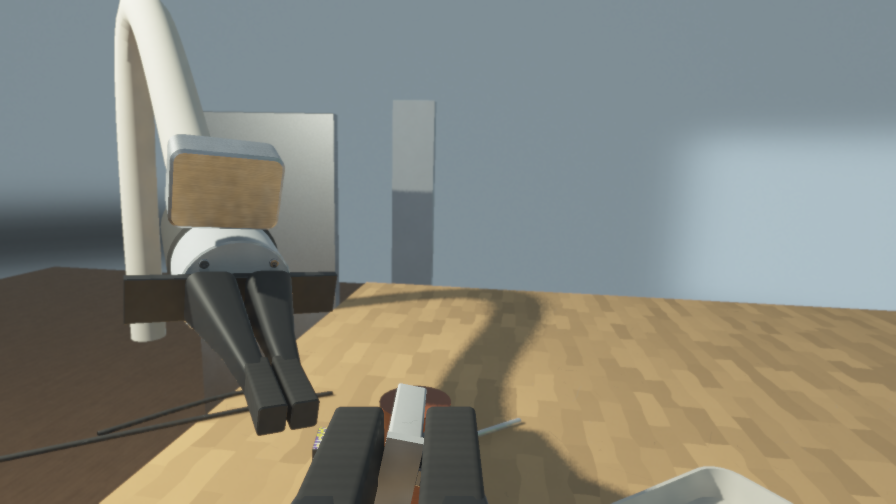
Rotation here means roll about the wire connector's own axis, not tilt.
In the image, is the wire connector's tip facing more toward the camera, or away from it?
Away

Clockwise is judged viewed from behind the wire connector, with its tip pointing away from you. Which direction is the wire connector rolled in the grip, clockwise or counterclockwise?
Clockwise
